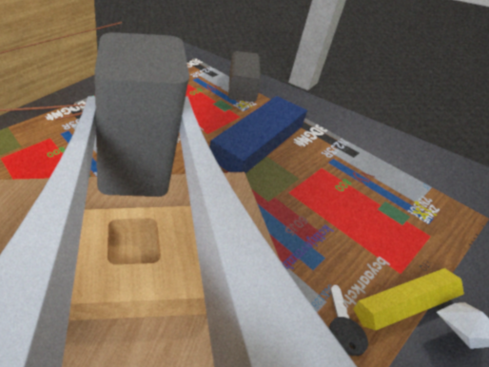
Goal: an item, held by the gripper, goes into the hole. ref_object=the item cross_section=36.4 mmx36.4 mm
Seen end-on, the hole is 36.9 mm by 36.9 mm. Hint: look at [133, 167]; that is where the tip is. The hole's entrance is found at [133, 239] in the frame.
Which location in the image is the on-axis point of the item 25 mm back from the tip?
[136, 134]
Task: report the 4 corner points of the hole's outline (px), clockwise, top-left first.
[108, 219], [156, 217], [161, 262], [107, 265]
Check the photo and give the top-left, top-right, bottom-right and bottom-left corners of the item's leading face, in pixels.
[102, 141], [165, 144], [169, 197], [96, 194]
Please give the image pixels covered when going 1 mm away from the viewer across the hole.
1.2
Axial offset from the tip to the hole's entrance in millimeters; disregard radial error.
89.7 mm
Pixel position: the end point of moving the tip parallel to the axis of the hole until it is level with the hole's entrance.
[133, 262]
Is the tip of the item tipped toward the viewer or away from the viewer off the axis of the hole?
Away
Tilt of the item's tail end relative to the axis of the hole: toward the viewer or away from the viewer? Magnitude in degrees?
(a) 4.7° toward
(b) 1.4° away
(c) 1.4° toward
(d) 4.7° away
a
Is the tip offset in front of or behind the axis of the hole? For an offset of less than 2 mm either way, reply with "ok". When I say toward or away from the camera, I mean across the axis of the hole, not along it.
In front
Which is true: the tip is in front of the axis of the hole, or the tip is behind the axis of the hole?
In front
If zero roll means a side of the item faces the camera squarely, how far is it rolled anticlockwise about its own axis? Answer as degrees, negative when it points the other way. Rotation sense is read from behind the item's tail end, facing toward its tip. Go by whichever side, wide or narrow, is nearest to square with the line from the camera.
2.7
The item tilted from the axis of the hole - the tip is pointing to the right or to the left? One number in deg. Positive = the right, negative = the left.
-3.0
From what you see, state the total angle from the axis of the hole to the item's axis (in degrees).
5.6
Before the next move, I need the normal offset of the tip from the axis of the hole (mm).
17.3
